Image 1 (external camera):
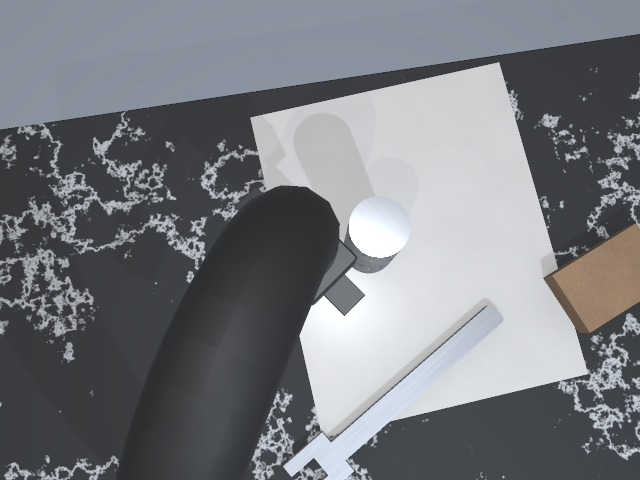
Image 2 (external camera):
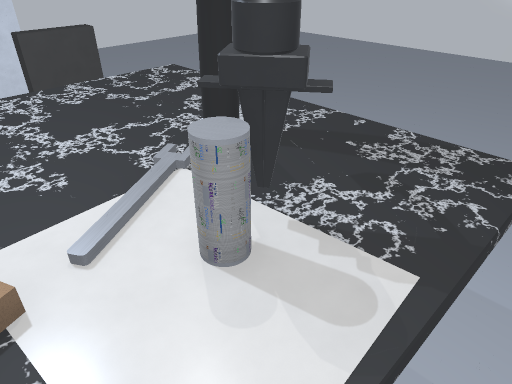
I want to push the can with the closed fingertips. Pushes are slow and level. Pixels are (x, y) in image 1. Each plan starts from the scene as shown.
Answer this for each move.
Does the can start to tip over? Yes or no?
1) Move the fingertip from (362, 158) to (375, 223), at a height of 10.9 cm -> Yes
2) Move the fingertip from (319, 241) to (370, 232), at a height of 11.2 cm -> Yes
